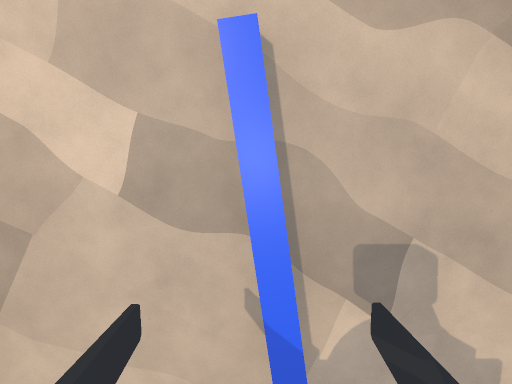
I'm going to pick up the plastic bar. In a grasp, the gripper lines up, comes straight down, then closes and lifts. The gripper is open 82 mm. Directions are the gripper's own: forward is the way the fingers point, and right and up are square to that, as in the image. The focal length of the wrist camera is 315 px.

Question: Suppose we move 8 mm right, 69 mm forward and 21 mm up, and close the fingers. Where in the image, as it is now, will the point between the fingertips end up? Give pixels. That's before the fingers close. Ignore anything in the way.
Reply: (269, 217)

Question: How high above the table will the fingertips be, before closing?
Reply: 27 mm

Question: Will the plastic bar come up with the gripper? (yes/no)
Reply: no
